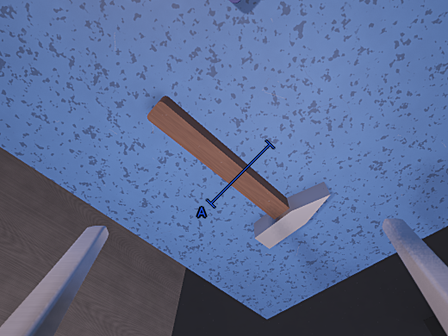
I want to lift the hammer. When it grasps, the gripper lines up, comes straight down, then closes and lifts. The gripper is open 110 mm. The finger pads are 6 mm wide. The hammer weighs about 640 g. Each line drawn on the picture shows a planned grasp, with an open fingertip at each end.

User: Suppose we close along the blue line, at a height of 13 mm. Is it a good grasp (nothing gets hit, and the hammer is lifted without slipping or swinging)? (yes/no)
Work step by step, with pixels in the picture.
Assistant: Open fingertips: [210, 203] and [270, 144]
Way in: clear.
The fingers overlap it by 9 mm from their tips.
Width at the pads: 25 mm
Once gripped, the pads press on it head-on.
Weight: about 640 g
Center of mass: [280, 212], 79 mm horizontally from the middle of where it's gripped
That's more twist than the pads can resist.
Answer: no
